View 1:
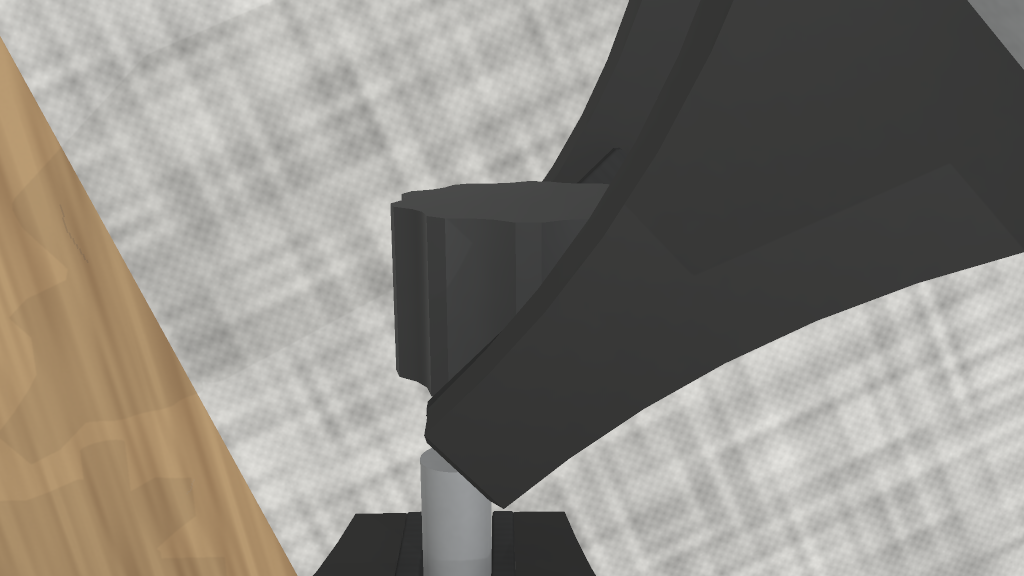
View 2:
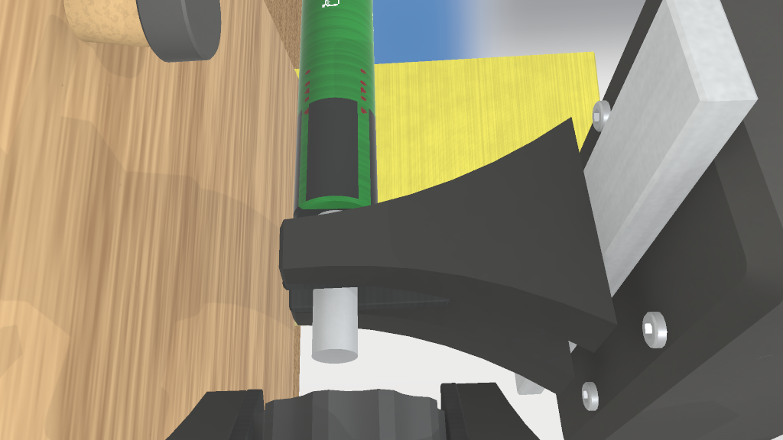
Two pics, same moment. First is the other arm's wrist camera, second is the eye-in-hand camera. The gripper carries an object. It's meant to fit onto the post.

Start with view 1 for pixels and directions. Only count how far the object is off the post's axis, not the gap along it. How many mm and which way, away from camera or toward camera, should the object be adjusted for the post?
2.8 mm away from the camera.

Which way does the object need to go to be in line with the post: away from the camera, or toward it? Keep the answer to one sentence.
It needs to go away from the camera.

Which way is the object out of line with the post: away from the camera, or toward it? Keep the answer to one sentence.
It is out of line toward the camera.

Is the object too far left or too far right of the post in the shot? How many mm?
Right, 7.9 mm

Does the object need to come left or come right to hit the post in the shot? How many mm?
Left, 7.9 mm
